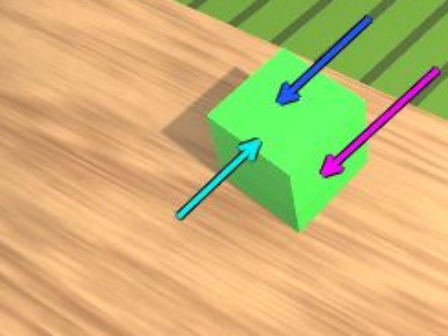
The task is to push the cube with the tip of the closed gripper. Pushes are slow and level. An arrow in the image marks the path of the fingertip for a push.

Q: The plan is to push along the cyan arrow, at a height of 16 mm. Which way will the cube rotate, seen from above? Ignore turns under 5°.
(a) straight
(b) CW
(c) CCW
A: b
